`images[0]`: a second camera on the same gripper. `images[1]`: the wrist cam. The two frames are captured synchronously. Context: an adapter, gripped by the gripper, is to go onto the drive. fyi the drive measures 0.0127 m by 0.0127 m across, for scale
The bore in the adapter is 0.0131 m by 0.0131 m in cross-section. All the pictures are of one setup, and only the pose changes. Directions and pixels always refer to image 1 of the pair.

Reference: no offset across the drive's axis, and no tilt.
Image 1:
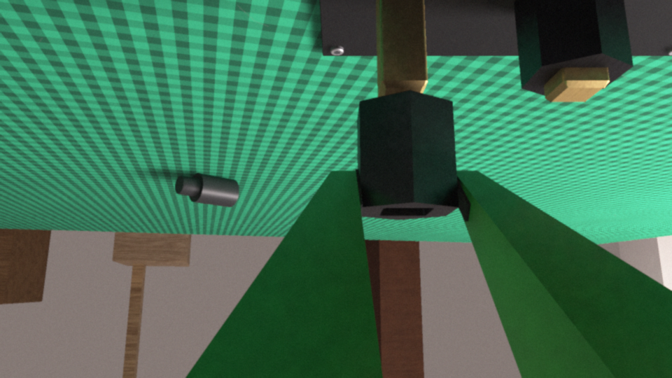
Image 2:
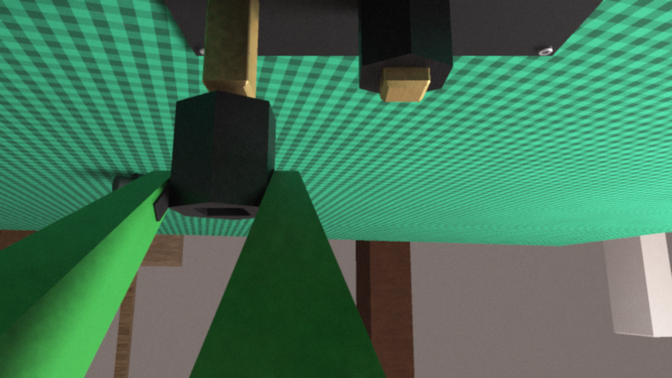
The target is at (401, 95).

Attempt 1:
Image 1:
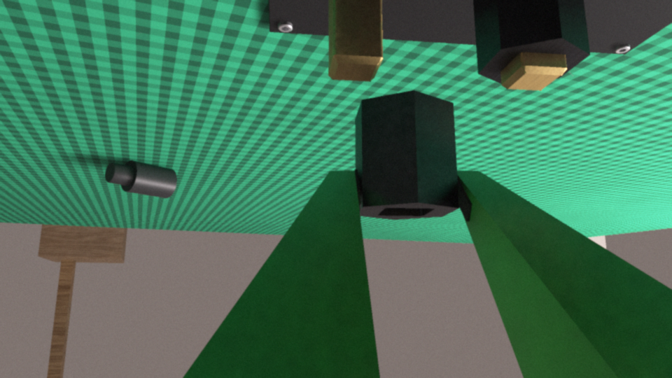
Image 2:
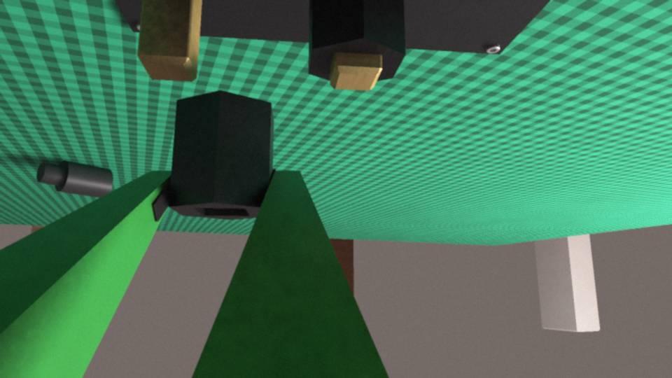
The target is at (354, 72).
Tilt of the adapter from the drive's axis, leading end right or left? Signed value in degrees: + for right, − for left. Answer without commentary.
0
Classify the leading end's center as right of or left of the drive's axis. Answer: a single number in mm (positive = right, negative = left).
13
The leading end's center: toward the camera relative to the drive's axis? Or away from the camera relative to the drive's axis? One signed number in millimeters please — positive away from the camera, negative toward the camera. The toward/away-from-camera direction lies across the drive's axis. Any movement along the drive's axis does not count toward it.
12
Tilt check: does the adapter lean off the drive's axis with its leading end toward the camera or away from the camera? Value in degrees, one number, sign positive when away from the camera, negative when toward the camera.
0
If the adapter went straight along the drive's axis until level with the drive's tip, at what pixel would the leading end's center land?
(401, 89)

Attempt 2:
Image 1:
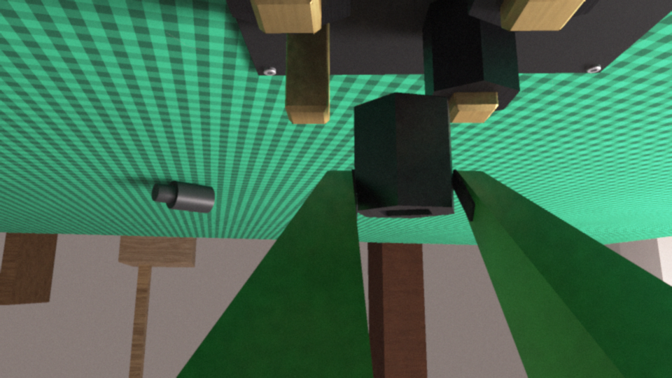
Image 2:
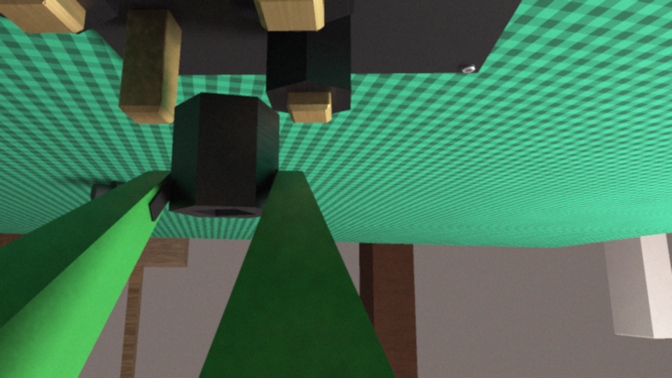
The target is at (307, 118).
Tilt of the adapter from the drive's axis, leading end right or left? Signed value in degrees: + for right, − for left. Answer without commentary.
0
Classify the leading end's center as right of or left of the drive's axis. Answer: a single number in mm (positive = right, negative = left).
28
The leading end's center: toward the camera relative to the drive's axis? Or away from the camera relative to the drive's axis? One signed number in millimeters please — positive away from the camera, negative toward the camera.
-10
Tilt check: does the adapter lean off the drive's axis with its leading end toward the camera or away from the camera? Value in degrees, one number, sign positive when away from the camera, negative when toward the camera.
-2
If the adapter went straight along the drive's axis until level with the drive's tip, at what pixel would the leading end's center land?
(402, 104)

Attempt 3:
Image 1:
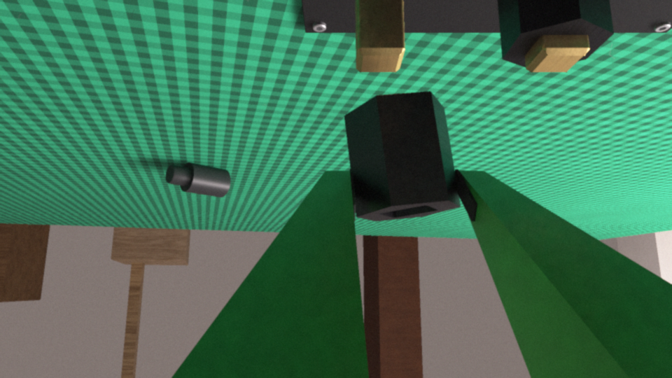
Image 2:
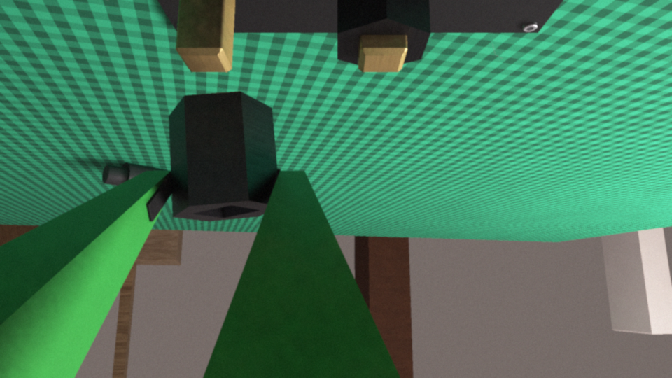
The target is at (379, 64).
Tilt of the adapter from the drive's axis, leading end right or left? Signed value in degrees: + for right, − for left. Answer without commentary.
-6
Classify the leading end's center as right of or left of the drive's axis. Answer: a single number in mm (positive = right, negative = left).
4
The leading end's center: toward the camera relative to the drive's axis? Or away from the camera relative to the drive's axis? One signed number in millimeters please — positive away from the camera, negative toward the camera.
4
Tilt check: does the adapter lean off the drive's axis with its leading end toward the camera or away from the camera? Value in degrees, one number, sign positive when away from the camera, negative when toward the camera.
-1
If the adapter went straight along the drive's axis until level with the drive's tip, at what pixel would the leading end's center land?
(393, 70)

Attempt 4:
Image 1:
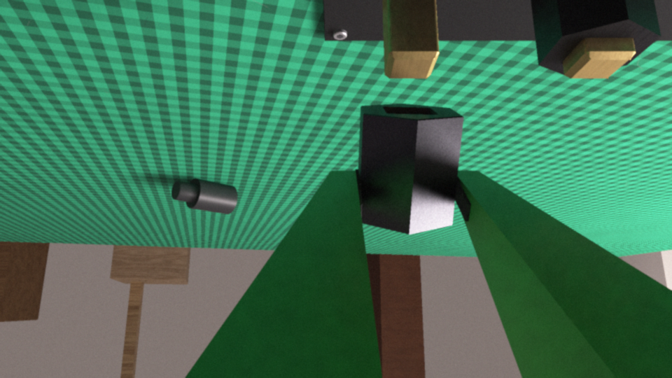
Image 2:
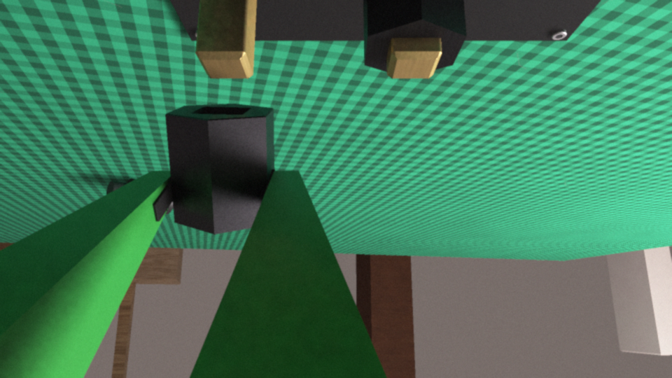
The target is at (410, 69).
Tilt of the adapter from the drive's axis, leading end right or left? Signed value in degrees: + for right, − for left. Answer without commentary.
7
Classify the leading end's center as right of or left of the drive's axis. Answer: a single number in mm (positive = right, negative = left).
-1
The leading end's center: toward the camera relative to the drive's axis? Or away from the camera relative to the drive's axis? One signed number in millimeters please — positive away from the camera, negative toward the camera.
2
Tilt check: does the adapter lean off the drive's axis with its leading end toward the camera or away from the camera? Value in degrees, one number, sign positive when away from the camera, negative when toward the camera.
-32
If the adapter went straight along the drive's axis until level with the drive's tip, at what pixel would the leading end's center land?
(407, 72)

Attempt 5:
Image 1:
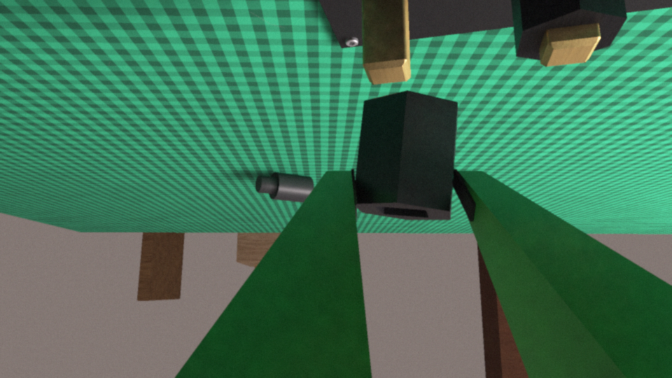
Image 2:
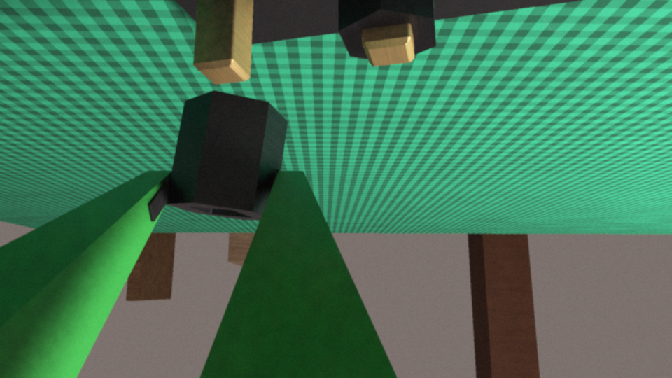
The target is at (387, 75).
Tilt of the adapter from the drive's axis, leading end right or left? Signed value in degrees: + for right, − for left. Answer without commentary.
7
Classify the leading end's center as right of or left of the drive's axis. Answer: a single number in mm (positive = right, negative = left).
7
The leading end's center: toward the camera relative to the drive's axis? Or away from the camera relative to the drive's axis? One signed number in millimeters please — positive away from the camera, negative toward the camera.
-4
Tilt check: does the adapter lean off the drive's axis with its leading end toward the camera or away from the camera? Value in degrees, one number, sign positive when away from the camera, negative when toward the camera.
-1
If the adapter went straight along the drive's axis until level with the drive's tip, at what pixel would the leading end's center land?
(410, 68)
